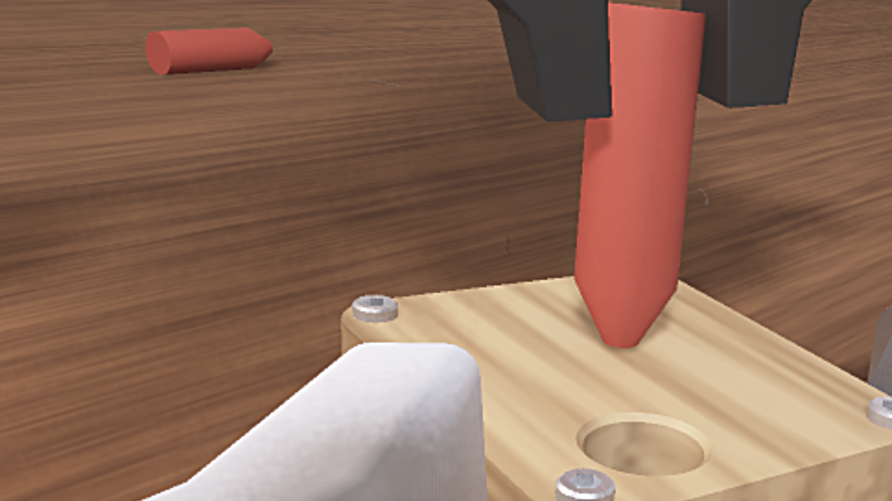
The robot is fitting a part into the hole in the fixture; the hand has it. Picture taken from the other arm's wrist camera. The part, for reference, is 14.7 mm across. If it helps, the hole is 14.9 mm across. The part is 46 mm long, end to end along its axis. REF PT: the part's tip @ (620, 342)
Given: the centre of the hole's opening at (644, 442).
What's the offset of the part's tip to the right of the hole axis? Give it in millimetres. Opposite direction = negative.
-4.5
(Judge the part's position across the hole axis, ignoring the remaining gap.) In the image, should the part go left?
No
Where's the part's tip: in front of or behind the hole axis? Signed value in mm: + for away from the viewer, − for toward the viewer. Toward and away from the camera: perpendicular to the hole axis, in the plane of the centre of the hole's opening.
29.1
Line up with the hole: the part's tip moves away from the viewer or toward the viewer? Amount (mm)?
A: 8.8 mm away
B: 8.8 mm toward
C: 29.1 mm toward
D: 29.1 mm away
C
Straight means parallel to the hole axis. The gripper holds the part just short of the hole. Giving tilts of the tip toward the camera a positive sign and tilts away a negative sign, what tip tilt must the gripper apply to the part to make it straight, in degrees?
-6°
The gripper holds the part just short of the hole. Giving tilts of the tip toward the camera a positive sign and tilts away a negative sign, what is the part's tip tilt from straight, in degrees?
+6°
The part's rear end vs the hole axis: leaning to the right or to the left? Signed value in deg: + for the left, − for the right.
0
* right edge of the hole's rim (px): (705, 448)
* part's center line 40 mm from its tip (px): (646, 54)
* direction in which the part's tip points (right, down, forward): [-0.10, 0.94, 0.33]
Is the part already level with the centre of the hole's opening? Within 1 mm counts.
yes
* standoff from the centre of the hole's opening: 0.9 mm
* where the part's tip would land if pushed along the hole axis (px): (619, 348)
